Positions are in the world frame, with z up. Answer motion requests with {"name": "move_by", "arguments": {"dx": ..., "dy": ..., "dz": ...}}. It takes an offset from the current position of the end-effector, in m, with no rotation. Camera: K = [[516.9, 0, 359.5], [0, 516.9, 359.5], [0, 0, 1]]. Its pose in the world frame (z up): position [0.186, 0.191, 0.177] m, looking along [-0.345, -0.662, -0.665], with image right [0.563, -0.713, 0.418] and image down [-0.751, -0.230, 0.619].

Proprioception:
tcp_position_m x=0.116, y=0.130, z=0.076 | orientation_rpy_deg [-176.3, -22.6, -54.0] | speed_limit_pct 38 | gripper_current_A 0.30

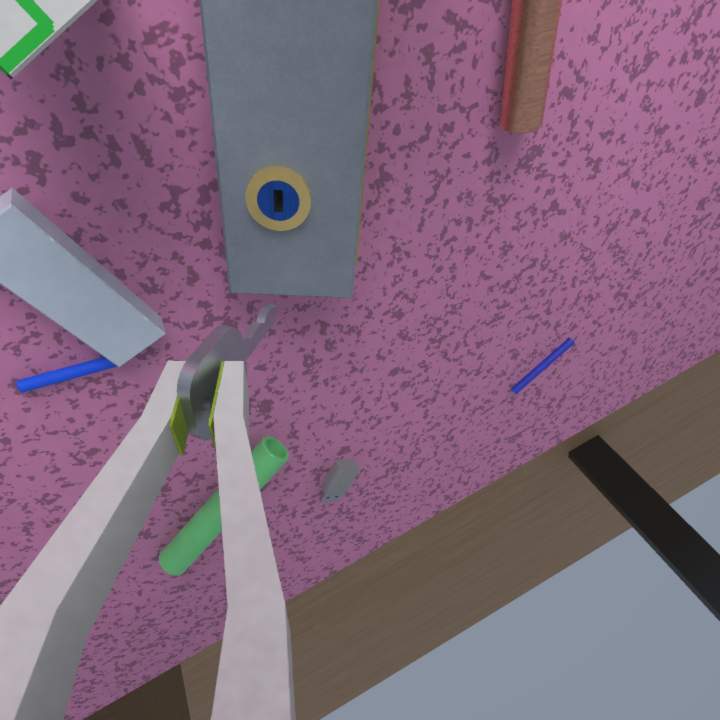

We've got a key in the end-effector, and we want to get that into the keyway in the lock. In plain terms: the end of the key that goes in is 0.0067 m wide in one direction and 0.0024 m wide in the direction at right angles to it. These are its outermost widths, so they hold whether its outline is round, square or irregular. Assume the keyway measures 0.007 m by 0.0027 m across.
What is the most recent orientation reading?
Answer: [-176.3, -22.6, -54.0]
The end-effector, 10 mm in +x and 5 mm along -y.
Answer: {"name": "move_by", "arguments": {"dx": 0.010, "dy": -0.005, "dz": 0.000}}
